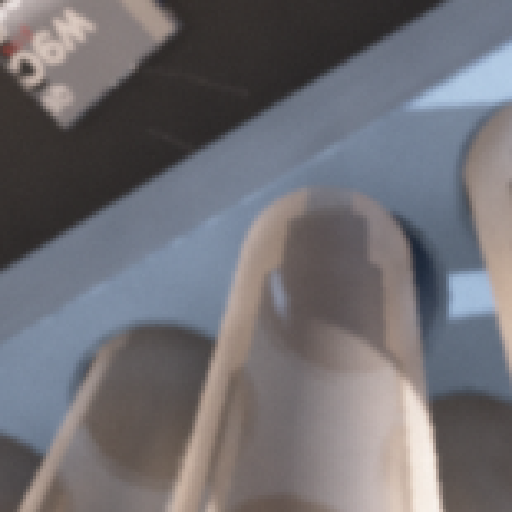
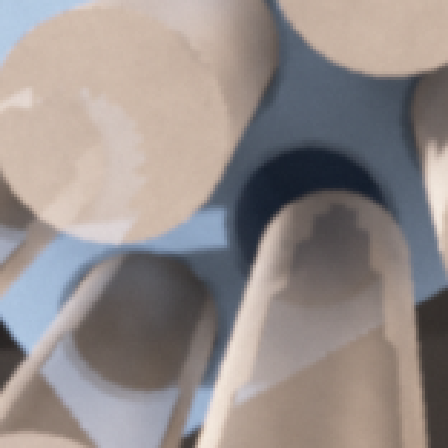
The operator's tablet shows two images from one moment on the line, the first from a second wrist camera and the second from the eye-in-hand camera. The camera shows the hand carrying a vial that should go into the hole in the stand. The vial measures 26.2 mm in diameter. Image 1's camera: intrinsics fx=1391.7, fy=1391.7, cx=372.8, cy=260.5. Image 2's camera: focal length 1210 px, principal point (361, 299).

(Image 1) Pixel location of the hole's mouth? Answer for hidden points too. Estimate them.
(353, 297)
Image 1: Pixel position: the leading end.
(326, 266)
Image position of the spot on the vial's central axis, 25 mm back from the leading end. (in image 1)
(322, 322)
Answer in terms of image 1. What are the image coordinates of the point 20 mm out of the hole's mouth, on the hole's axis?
(351, 345)
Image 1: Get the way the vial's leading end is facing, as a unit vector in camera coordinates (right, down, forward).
[-0.01, -0.31, 0.95]
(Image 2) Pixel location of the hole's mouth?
(311, 225)
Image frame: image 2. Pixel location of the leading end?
(334, 261)
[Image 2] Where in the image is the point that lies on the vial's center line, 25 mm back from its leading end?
(329, 308)
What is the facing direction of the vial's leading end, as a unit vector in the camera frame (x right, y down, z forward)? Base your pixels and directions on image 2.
[0.01, -0.33, 0.95]
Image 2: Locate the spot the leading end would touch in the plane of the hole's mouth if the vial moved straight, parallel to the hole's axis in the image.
(334, 258)
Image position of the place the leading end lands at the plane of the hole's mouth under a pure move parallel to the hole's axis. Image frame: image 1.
(326, 261)
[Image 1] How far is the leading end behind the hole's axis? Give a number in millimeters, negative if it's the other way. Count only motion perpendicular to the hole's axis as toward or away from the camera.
-5.7
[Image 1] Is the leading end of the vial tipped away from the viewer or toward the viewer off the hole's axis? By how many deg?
1 deg away
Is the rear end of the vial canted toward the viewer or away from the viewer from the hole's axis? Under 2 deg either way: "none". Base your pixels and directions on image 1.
none
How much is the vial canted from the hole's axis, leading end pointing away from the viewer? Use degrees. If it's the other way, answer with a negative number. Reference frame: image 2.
-1
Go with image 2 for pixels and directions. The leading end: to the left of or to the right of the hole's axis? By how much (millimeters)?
4.7 mm right
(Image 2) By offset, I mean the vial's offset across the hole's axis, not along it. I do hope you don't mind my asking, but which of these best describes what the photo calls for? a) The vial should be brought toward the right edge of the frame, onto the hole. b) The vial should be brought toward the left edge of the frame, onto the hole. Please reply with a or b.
b
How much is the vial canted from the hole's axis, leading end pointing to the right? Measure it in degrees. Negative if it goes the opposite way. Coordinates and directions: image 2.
0
